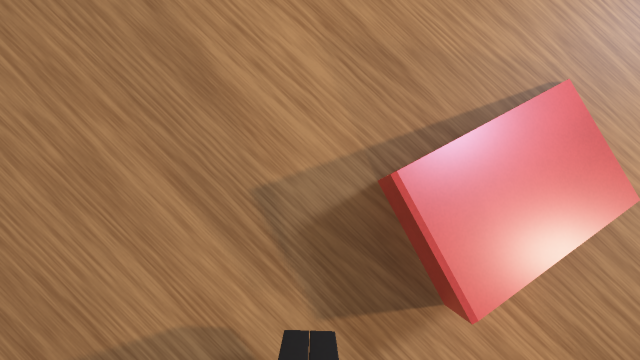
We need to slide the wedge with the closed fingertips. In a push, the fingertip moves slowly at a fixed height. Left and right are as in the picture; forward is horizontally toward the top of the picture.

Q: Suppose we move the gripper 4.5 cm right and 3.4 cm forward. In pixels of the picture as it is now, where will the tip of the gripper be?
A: [465, 231]

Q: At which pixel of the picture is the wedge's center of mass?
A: [491, 203]

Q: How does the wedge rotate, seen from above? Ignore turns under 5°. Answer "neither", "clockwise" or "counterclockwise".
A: neither
